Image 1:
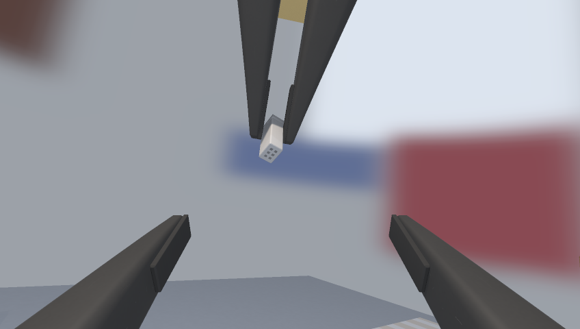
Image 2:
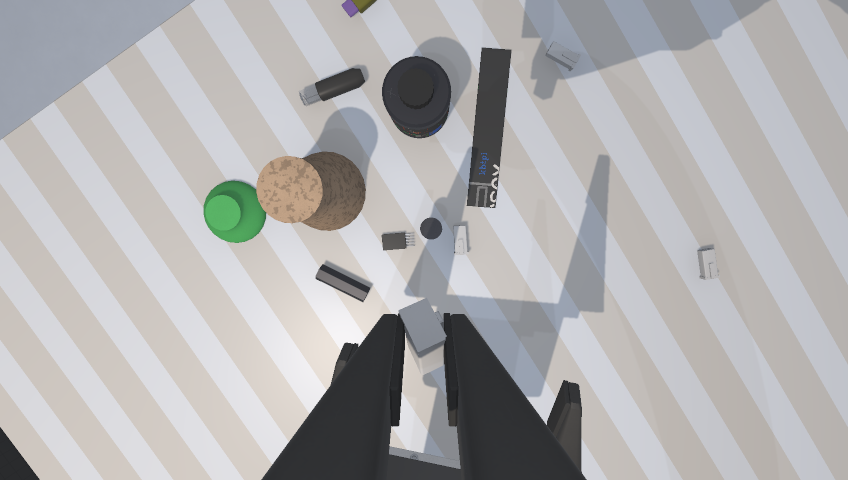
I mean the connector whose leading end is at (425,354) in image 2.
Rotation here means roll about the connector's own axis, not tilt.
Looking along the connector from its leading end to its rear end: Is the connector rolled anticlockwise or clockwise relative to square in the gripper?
Clockwise
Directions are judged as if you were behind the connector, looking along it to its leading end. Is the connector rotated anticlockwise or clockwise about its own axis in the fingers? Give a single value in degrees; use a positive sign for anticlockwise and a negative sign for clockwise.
25.1
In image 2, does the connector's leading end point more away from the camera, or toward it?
Away
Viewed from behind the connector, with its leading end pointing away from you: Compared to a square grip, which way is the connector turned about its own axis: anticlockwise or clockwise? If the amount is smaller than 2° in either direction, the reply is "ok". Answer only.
Anticlockwise
